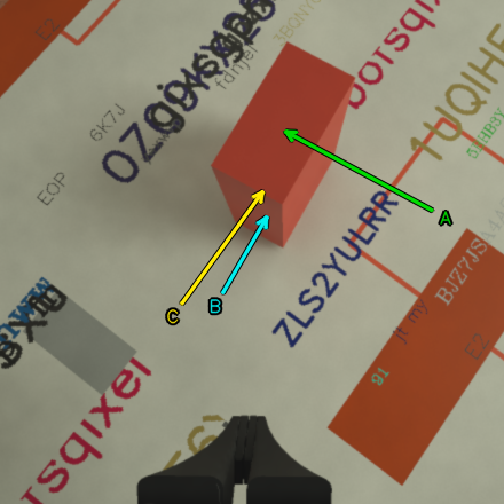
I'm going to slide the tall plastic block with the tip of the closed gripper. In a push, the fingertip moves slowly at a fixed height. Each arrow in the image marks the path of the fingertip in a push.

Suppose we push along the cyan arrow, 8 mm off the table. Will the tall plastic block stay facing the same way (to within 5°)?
Yes
